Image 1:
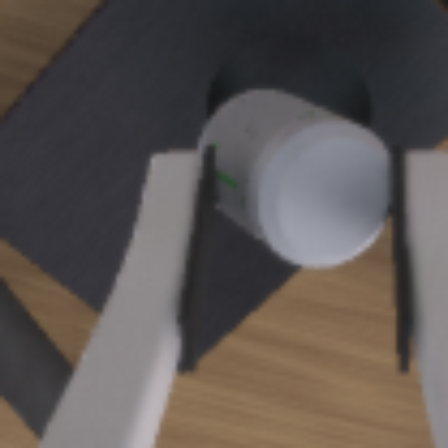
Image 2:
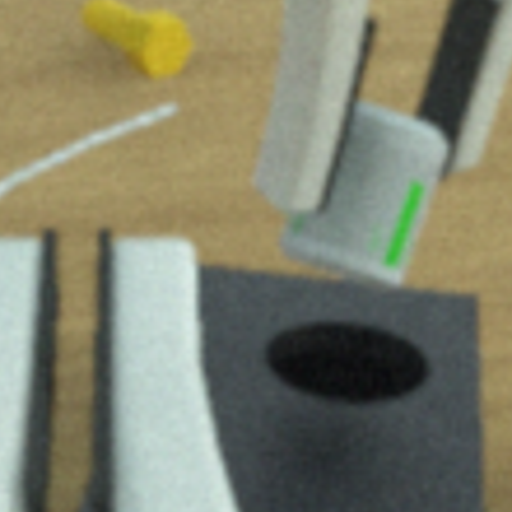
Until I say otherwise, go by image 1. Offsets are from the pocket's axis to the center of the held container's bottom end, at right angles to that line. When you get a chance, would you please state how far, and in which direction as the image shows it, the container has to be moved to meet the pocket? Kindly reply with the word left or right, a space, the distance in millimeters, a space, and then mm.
right 4.5 mm
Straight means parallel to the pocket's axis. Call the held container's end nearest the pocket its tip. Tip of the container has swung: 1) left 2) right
1
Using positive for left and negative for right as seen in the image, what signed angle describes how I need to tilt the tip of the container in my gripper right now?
-26°
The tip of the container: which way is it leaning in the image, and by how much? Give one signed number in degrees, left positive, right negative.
26°
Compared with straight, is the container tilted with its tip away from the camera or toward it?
It's tilted with its tip away from the camera.
